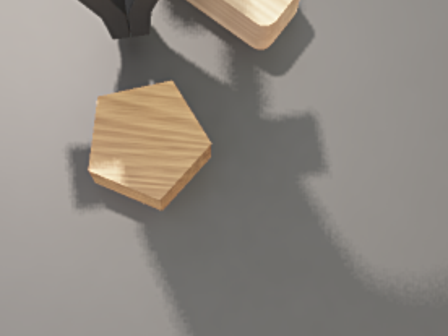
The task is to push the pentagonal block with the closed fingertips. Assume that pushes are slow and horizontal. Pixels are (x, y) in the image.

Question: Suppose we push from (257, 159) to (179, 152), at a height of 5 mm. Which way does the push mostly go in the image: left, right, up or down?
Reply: left

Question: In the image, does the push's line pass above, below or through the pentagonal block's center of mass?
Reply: Through it

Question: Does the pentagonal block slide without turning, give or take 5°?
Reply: Yes
